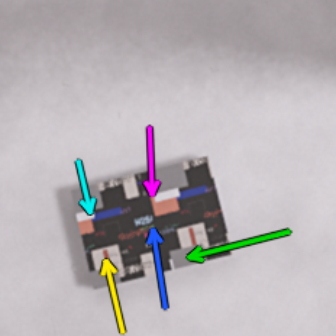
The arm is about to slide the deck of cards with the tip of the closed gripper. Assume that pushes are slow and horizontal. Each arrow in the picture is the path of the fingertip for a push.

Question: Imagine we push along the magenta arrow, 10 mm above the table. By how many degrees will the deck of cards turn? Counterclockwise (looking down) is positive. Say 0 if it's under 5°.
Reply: 0
